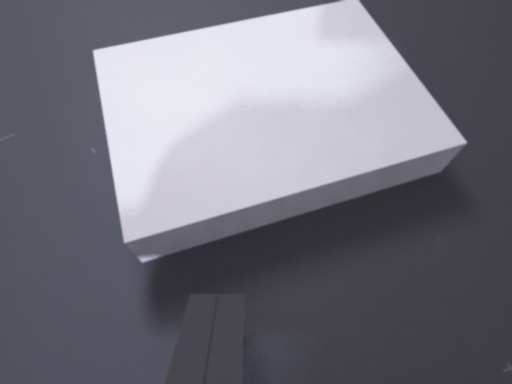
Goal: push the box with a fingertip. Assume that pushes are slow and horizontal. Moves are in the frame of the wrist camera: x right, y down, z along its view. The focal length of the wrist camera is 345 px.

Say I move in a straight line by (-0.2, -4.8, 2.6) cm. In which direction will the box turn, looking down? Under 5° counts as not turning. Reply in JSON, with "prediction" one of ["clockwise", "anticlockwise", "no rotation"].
{"prediction": "clockwise"}

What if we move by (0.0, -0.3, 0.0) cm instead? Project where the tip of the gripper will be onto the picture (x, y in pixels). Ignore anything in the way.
(217, 294)

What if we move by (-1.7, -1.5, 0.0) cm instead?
(164, 256)
